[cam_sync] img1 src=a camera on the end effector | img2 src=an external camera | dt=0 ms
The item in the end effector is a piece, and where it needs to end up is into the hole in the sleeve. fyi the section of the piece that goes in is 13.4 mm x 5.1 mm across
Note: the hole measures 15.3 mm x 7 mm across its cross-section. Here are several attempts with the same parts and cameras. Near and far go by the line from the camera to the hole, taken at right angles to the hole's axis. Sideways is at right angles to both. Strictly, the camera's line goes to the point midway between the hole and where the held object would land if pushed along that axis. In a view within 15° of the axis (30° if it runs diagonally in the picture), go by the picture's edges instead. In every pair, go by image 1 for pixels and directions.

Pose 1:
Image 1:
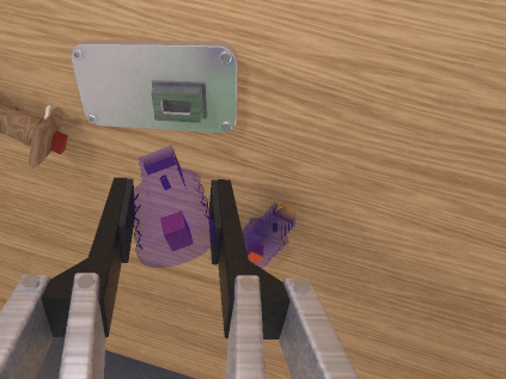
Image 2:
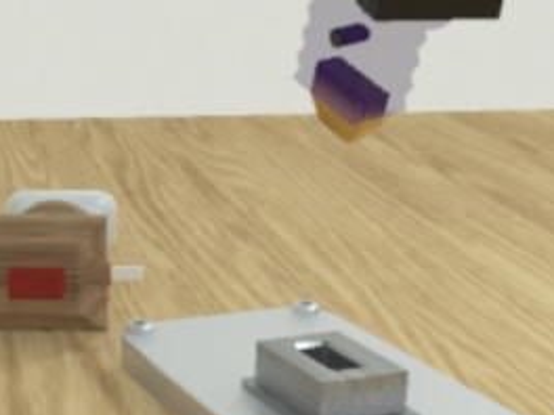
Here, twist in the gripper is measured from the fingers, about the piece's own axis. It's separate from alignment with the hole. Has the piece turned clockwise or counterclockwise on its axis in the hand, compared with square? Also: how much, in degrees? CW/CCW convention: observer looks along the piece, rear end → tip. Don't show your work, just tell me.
counterclockwise, 19.2 degrees

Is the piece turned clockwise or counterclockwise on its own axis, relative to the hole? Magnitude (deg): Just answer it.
counterclockwise, 13.7 degrees

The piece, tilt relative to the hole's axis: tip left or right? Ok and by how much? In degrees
left, 21.4 degrees

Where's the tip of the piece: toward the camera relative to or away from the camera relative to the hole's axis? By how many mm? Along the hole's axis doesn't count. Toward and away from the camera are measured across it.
away, 0.6 mm
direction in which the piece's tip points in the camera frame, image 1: [-0.19, -0.55, 0.81]

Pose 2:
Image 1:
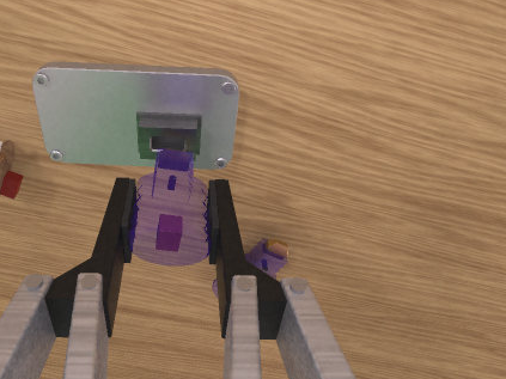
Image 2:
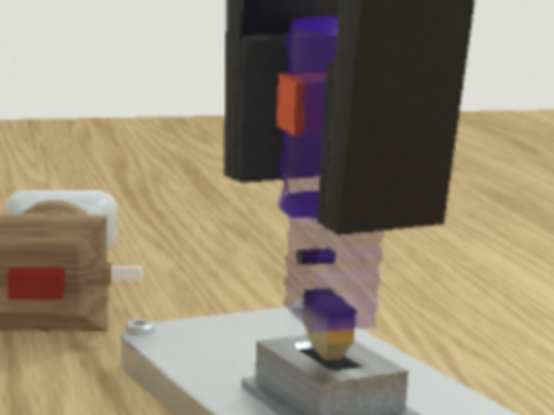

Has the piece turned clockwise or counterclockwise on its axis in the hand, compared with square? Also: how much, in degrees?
clockwise, 7.8 degrees

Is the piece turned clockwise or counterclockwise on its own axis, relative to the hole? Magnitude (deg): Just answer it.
clockwise, 7.8 degrees

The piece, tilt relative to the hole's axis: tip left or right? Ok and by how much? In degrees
left, 2.2 degrees

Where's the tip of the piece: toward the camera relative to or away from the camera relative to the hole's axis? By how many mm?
away, 2.4 mm

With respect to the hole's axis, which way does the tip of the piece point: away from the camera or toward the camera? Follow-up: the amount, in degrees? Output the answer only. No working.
0.0 degrees
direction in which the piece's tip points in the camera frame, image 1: [-0.01, -0.56, 0.83]

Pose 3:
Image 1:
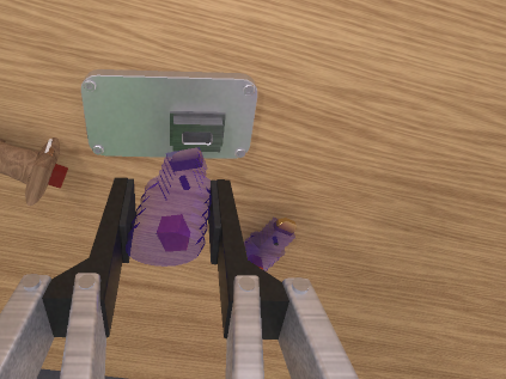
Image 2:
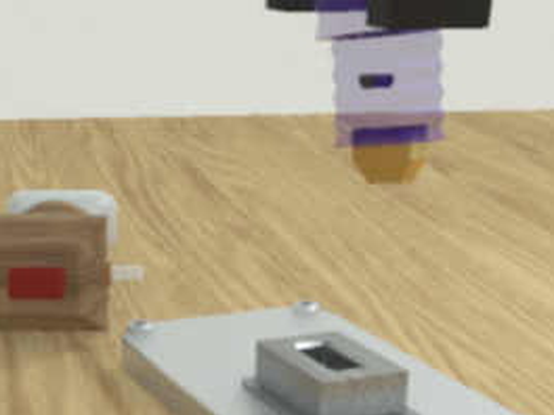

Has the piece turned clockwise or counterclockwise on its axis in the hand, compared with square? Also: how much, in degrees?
counterclockwise, 20.5 degrees

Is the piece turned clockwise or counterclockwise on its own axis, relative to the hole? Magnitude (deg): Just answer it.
counterclockwise, 20.4 degrees

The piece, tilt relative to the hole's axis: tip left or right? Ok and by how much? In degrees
right, 9.9 degrees

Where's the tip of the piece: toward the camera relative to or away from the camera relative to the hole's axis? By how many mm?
toward, 13.5 mm

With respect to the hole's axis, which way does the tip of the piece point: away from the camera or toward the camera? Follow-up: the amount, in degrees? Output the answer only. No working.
0.0 degrees
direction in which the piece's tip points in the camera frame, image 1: [0.16, -0.57, 0.80]

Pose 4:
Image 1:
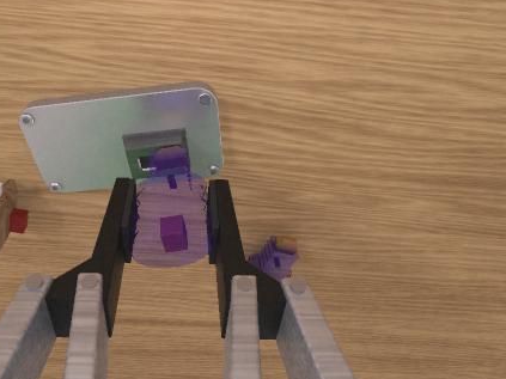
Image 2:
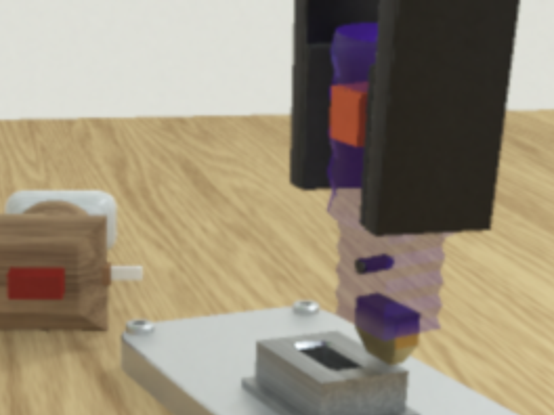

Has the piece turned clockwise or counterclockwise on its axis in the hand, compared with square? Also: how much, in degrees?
counterclockwise, 12.0 degrees

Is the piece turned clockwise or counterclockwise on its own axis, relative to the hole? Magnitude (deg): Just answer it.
counterclockwise, 2.9 degrees

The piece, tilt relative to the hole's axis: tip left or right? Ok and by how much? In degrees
left, 2.7 degrees

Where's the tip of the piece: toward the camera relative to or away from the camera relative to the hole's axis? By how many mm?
toward, 8.6 mm

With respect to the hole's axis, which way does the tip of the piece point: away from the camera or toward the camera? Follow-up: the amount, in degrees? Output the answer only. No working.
toward, 2.5 degrees
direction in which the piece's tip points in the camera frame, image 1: [-0.05, -0.60, 0.80]

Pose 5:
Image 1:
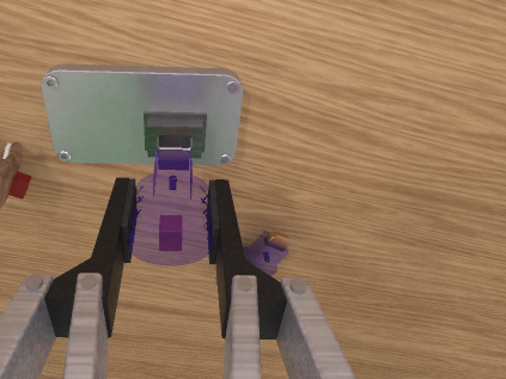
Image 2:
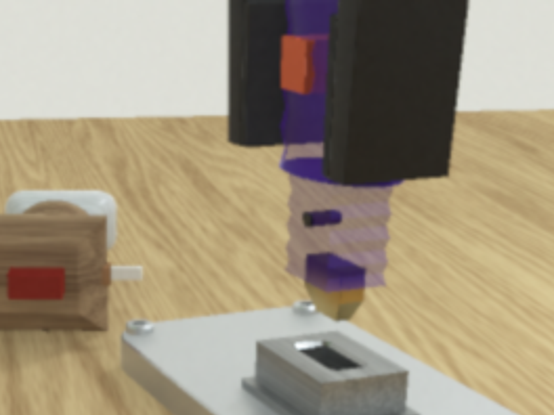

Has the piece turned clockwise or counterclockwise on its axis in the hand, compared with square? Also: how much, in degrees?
0.0 degrees

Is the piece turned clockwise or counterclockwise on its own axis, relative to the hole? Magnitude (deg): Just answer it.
0.0 degrees

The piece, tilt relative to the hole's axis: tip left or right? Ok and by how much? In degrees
0.0 degrees

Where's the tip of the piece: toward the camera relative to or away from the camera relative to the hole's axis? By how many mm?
0.0 mm

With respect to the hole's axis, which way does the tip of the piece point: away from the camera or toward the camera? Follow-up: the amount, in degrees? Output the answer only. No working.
0.0 degrees
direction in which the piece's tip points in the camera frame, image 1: [-0.01, -0.56, 0.83]

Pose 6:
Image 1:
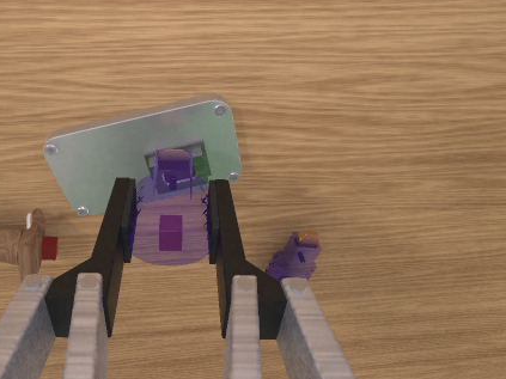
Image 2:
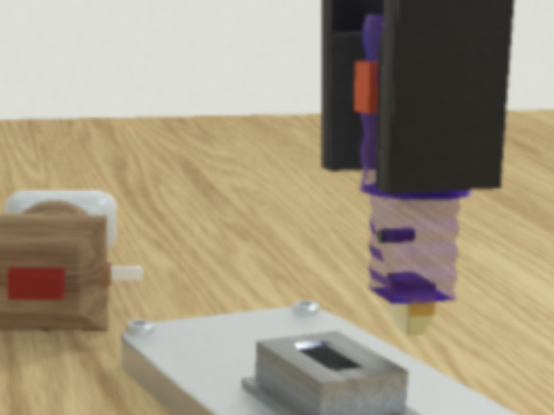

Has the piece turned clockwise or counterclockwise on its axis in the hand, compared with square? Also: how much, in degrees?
0.0 degrees

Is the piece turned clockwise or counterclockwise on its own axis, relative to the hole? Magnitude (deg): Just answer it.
clockwise, 14.0 degrees

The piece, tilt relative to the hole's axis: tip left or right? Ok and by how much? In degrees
right, 4.9 degrees

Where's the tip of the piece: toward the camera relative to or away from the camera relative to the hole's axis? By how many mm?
toward, 16.2 mm

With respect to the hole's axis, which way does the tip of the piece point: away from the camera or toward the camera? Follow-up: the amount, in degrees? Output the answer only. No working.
toward, 0.7 degrees
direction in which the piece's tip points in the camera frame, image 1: [-0.01, -0.56, 0.83]
